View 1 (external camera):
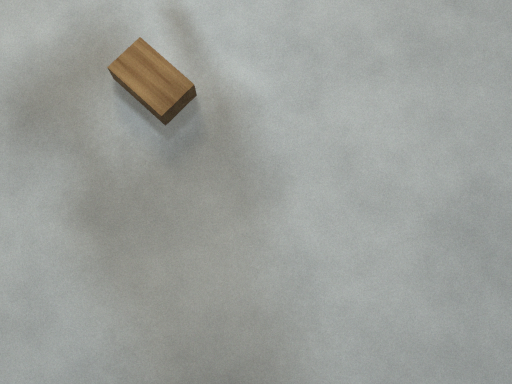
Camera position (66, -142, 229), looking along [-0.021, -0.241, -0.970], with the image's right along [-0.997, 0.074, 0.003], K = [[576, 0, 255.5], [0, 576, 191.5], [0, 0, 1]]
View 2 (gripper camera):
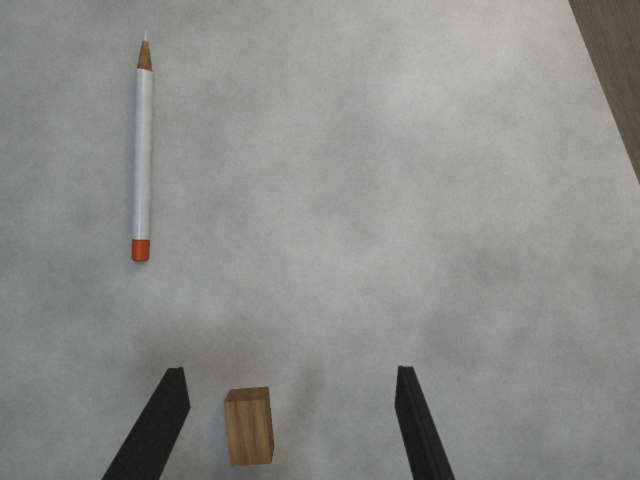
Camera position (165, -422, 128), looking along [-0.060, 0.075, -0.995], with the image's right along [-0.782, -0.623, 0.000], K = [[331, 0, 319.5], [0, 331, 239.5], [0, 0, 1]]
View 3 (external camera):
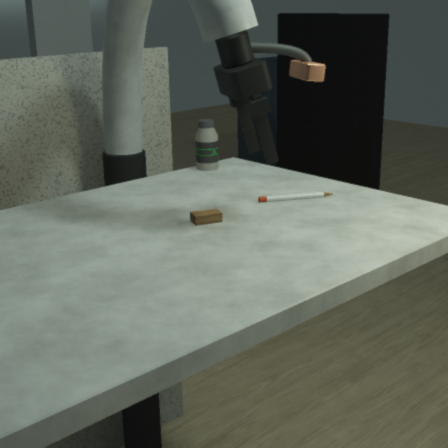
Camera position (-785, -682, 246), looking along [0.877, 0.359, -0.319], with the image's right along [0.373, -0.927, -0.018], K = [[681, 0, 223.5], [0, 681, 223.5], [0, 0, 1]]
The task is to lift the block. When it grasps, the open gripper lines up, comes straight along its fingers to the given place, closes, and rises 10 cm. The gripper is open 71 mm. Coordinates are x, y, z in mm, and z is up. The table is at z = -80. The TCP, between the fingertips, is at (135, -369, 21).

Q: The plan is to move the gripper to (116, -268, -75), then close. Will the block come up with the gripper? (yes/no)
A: yes

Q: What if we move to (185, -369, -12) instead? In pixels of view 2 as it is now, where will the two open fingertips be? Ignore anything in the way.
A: (122, 276) and (287, 275)

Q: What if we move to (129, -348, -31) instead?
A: (212, 369) and (353, 368)

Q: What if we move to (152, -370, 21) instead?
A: (147, 353) and (357, 352)

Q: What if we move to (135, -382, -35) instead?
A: (247, 308) and (387, 307)
